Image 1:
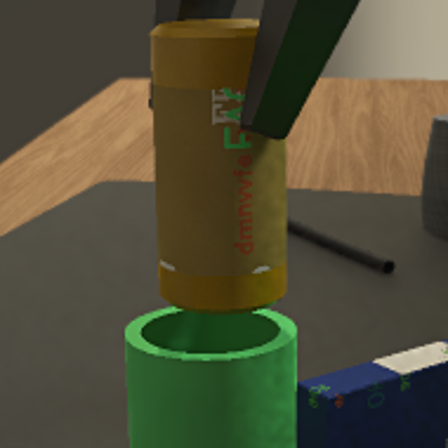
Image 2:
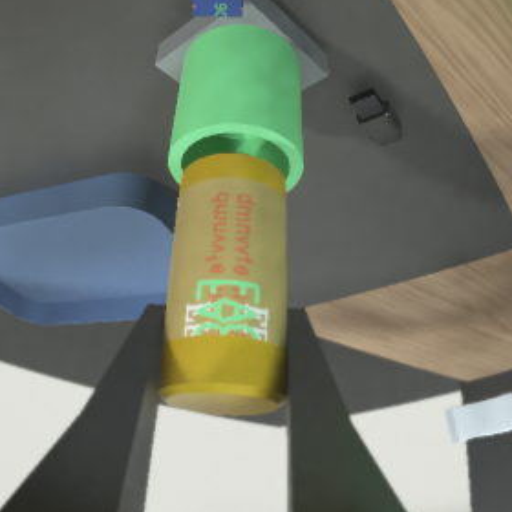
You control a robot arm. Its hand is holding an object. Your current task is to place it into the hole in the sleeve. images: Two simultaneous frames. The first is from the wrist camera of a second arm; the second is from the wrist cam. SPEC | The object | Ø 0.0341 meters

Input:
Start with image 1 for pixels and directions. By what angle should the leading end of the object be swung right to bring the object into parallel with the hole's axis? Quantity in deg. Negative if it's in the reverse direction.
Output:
0
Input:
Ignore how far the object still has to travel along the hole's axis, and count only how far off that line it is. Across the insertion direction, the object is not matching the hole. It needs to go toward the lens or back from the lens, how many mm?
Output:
Toward the lens, 2.6 mm.
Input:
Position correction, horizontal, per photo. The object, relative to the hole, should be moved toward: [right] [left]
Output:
Left
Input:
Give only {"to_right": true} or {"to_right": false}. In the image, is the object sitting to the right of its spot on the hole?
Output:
{"to_right": true}
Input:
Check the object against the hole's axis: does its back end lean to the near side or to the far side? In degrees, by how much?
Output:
0°
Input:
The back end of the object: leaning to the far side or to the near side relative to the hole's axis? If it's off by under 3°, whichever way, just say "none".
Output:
none
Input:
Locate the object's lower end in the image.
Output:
(222, 296)
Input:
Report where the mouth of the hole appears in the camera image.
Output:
(210, 329)
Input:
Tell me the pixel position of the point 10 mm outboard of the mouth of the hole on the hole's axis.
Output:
(209, 294)
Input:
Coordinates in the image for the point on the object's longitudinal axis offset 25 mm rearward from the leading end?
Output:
(221, 205)
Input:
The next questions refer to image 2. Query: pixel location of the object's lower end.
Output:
(233, 180)
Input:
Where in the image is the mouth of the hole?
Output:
(235, 167)
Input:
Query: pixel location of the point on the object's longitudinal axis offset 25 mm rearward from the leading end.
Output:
(229, 248)
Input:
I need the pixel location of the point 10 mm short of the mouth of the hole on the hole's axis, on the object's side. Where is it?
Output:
(234, 192)
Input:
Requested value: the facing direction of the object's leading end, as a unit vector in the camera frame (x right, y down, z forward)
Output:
[0.02, -0.82, 0.57]
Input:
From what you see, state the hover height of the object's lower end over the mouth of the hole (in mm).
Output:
8.4
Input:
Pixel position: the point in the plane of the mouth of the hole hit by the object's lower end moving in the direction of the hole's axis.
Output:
(234, 160)
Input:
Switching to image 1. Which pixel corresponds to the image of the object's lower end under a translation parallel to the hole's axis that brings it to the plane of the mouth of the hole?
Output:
(223, 326)
